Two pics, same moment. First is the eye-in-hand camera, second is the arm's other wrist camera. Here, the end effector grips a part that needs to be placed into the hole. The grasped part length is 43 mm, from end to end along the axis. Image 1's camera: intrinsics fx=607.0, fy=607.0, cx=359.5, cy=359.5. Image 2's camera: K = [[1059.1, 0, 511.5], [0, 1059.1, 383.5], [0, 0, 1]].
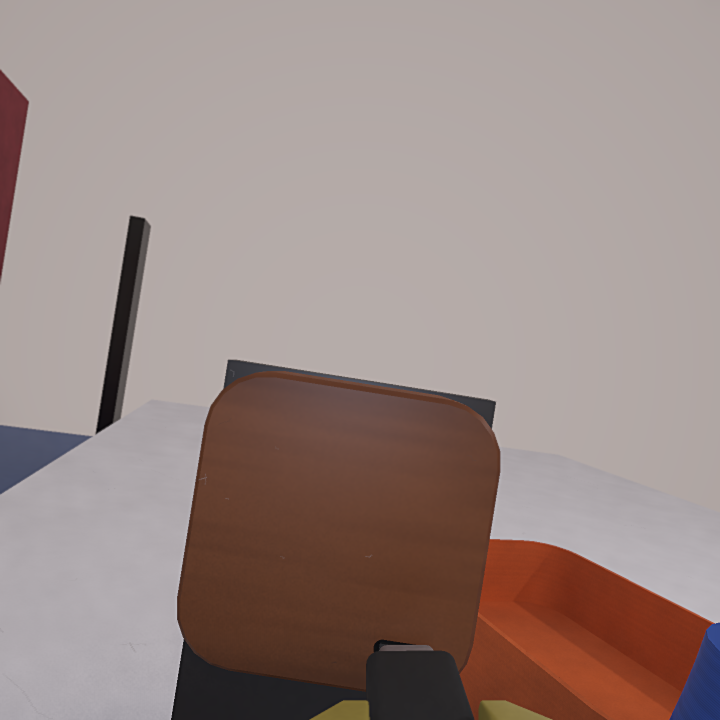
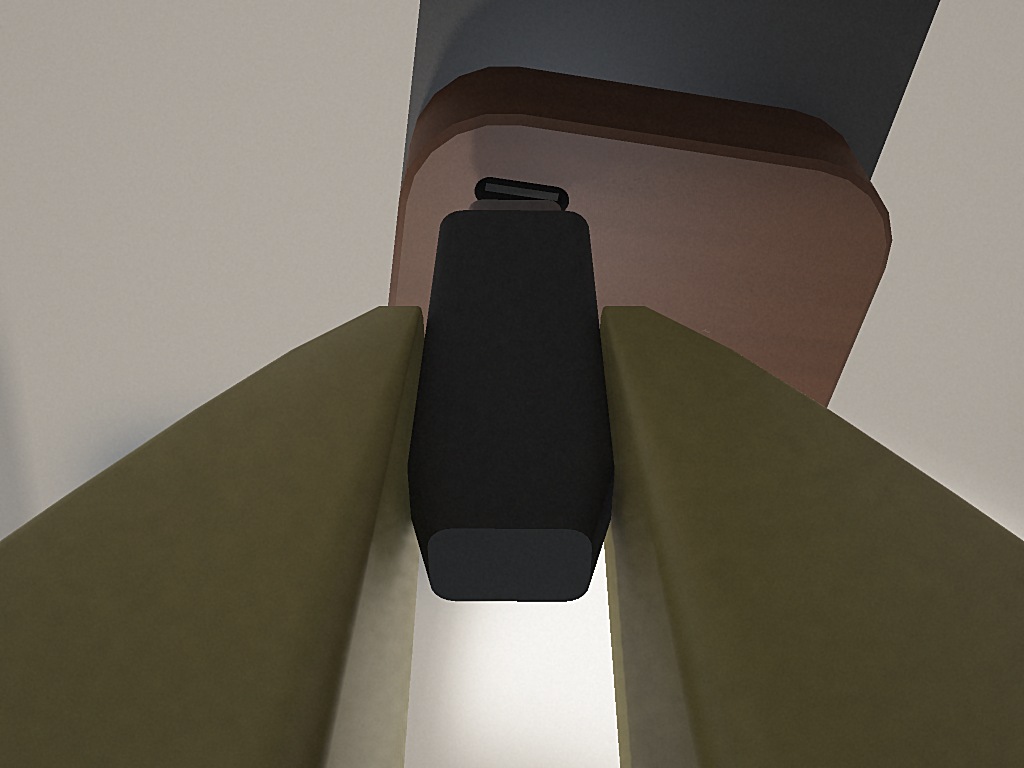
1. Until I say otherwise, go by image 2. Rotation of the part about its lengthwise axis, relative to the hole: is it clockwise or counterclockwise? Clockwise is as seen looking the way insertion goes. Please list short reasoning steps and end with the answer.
Across its tip, its midline runs from (468, 211) to (560, 211)
Matched to the hole, that would run from (469, 204) to (560, 217)
So it's rolled about 9° counterclockwise
Answer: counterclockwise
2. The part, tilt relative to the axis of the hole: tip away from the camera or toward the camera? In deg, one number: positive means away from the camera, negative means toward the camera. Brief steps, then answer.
Tip at (514, 211)
30 mm back along its center line: (511, 419)
If it were straight, that would be at (514, 419)
The difference has a component of 0.1 px toward the camera
At about 11.92 px/mm, that's 0.1 / 11.92 = 0.0 mm
Its rear end leans asin(0.0 / 30) = 0° that way
Answer: 0
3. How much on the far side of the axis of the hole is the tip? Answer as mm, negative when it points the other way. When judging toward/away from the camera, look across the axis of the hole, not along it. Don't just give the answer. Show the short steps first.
Image 2: tip at (514, 211), hole at (521, 196)
Image 1: tip at (406, 652), hole at (401, 651)
Let g be the gap along the axis, d the offset away from image 2's camera, and s the offset to the right in image 2
s ≈ -0.6 mm
In image 2 it looks 1.3 mm out along the axis: 0.44 g + 0.9 d + 0.01 s = 1.3
In image 1 it looks 0.2 mm out along the axis: 0.44 g - 0.89 d - 0.13 s = 0.2
Solving: g = 1.6 mm, d = 0.7 mm
Answer: 0.7
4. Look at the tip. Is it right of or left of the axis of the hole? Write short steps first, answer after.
Tip at (514, 211), hole at (521, 196)
Gap along the axis ≈ 1.7 mm
Pushed straight in, it lands at (514, 202)
Its miss has a component of 7.1 px left
Scale that way ≈ 11.11 px/mm
Offset = 7.1 / 11.11 = 0.6 mm
Answer: left
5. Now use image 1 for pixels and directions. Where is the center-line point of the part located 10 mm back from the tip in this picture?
(412, 688)
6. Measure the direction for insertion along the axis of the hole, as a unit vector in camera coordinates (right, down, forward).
[0.00, 0.00, 1.00]
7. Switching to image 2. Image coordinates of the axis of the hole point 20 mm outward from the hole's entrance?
(522, 315)
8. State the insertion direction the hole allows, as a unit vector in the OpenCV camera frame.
[0.00, -0.59, 0.81]
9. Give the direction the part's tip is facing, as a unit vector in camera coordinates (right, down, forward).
[0.01, -0.59, 0.81]
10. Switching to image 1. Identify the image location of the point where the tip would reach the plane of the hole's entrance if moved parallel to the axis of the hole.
(405, 647)
